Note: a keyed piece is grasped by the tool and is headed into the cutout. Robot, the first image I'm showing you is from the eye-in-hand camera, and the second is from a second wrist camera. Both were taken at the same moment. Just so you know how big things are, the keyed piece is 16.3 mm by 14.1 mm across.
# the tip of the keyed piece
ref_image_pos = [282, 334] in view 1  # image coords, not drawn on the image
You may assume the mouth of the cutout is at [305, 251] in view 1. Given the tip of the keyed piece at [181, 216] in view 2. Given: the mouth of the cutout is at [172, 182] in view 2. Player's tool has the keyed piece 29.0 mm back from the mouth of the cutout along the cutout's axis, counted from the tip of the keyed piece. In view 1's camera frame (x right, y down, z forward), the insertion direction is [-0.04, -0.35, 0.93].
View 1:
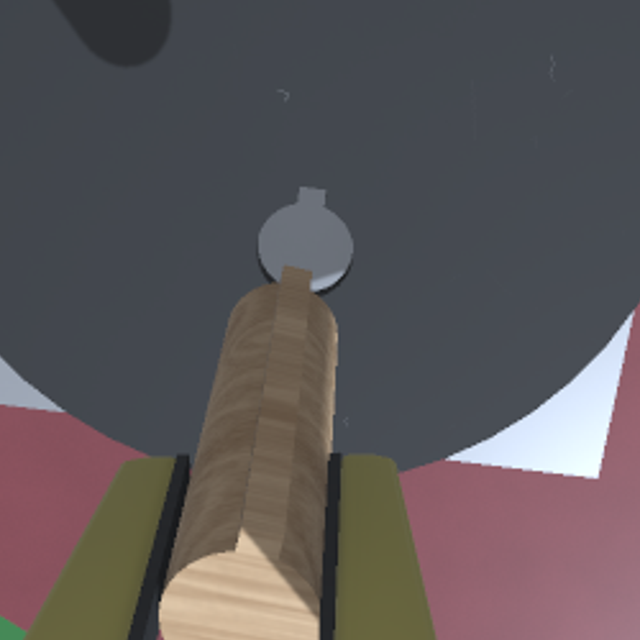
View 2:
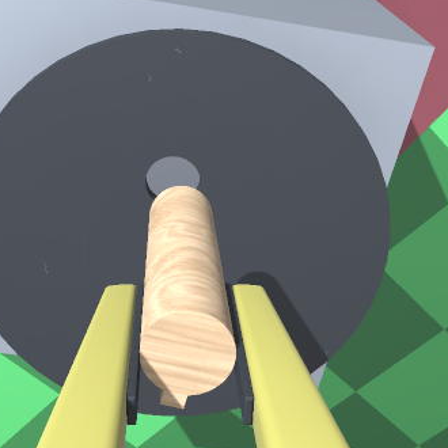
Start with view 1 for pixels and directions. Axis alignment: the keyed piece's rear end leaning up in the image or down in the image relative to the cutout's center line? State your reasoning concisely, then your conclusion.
Tip at [282, 334]
50 mm back along its center line: [252, 543]
If it were straight, that would be at [258, 486]
The difference has a component of 59.1 px down in the image
At about 9.78 px/mm, that's 59.1 / 9.78 = 6.0 mm
Its rear end leans asin(6.0 / 50) = 7° that way, so its tip points up in the image
Answer: Down

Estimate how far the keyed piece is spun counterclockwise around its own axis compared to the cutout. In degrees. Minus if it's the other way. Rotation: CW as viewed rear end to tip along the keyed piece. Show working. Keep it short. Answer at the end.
Across its tip, its midline runs from [228, 322] to [335, 346]
Matched to the cutout, that would run from [228, 327] to [336, 341]
So it's rolled about 6° clockwise
Answer: -6

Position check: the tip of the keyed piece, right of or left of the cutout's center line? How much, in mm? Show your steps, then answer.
Tip at [282, 334], cutout at [305, 251]
Gap along the axis ≈ 29.0 mm
Pushed straight in, it lands at [291, 279]
Its miss has a component of 14.5 px left
Scale that way ≈ 6.76 px/mm
Offset = 14.5 / 6.76 = 2.1 mm
Answer: 2.1 mm left

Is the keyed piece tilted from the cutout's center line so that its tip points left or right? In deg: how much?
1 degree right

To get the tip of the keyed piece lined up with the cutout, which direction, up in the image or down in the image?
Up
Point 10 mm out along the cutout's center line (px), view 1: [302, 267]
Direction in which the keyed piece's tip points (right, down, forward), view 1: [-0.02, -0.46, 0.89]
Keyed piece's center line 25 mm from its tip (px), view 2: [183, 258]
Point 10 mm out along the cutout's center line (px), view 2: [172, 198]
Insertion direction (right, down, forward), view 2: [0.02, -0.54, 0.84]
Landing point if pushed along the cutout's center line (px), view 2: [181, 167]
